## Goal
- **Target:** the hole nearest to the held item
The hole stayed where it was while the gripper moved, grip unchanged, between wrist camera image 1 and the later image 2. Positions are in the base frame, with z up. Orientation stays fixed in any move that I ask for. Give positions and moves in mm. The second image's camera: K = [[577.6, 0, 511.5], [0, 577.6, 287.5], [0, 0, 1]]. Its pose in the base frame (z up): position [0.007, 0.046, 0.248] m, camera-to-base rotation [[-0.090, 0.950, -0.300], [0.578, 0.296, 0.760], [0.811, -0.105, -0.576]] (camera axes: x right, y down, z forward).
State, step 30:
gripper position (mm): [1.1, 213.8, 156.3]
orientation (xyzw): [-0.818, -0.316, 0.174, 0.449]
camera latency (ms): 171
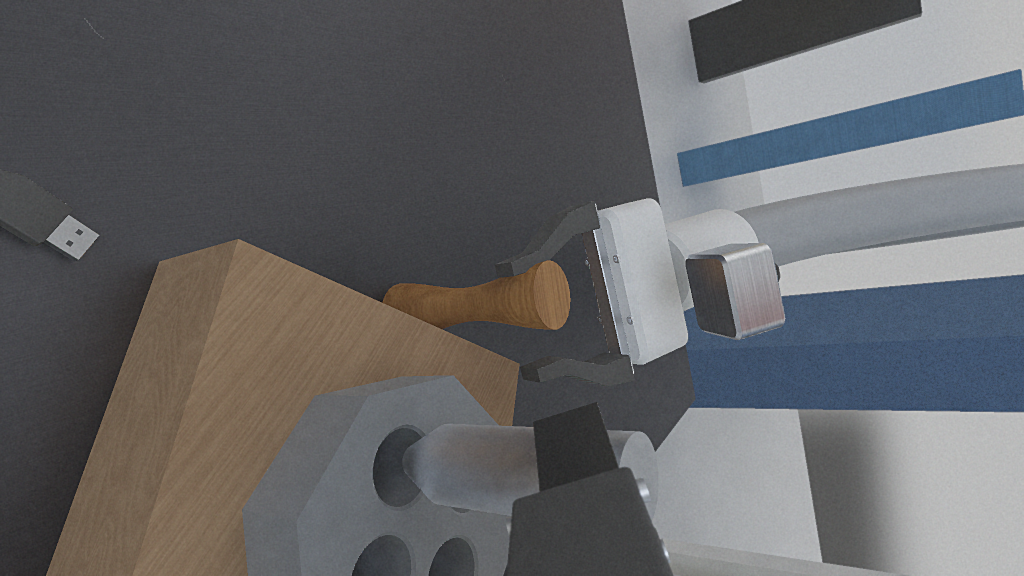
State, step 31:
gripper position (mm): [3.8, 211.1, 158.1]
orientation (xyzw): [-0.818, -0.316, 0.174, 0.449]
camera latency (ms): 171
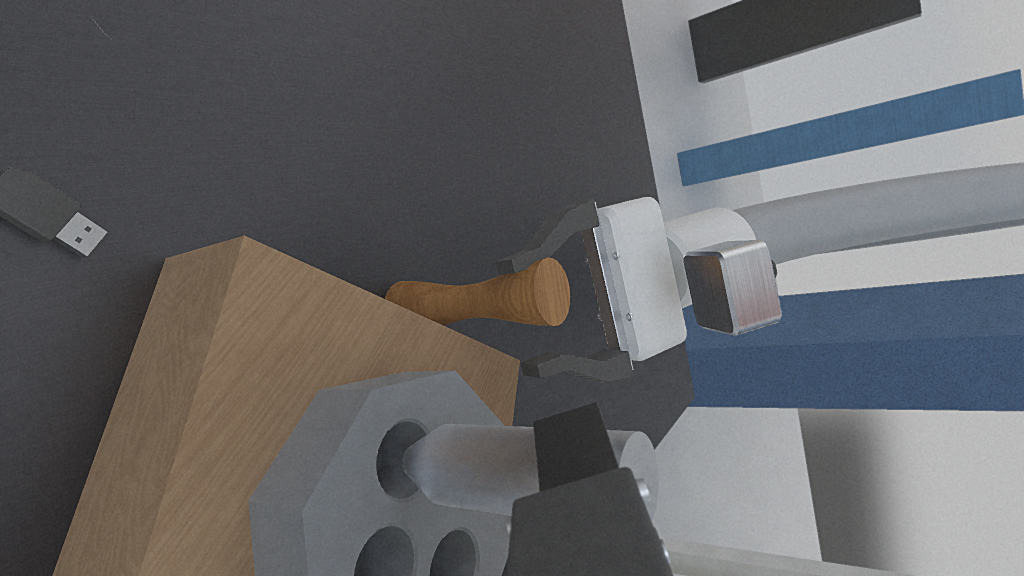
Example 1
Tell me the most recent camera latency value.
171 ms
